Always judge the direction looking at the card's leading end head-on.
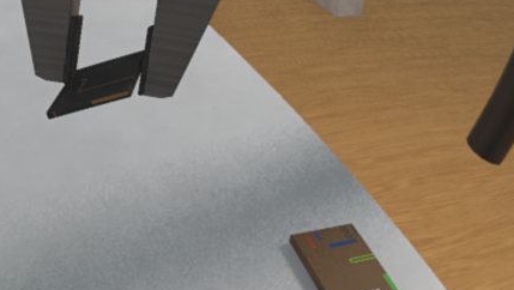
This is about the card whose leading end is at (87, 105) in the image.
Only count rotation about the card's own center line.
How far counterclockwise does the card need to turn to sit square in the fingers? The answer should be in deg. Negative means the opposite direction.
-27
